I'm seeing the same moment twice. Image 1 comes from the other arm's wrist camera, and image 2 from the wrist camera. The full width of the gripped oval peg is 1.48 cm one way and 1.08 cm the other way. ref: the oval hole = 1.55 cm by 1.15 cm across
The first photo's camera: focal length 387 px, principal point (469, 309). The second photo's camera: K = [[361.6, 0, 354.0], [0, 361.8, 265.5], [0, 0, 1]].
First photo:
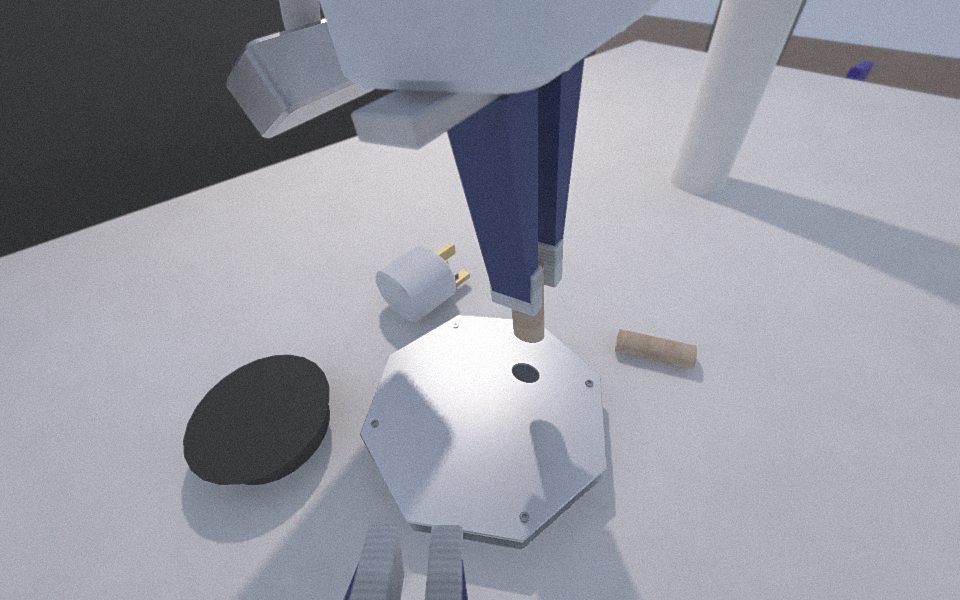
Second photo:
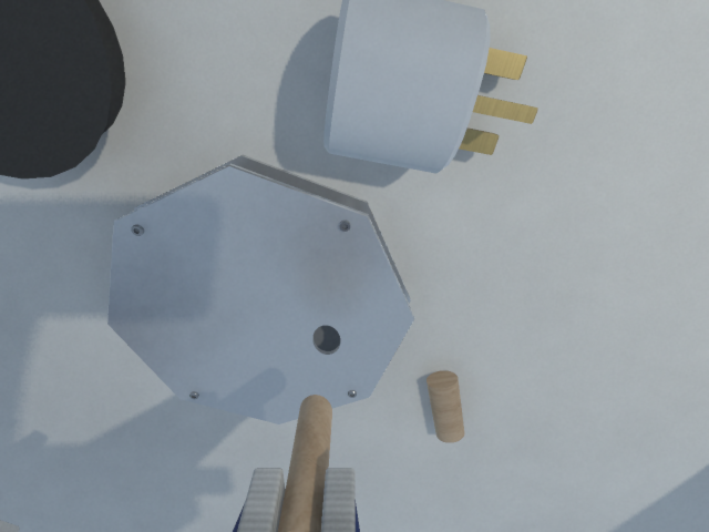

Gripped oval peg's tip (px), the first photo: (528, 333)
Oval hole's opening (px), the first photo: (525, 372)
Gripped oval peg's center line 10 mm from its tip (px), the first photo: (527, 317)
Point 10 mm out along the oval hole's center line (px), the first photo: (525, 361)
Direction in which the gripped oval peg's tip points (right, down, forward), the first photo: [0.14, 0.71, 0.69]
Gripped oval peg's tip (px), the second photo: (316, 411)
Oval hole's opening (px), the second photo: (326, 340)
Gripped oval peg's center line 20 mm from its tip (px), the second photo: (309, 467)
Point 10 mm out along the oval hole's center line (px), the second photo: (324, 357)
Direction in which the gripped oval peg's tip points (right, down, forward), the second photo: [0.00, -0.41, 0.91]
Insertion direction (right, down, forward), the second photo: [0.01, -0.48, 0.88]
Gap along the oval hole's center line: 34 mm
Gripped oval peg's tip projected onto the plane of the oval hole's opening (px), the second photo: (324, 342)
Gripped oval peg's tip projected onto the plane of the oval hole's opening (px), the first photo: (526, 374)

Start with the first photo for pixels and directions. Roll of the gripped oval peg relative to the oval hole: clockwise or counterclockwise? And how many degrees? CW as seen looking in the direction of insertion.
2° clockwise

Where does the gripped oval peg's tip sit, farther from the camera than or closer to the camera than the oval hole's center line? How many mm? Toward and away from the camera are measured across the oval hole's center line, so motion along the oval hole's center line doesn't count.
1 mm closer

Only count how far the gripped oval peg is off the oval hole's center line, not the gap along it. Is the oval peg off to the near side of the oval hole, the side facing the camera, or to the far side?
near
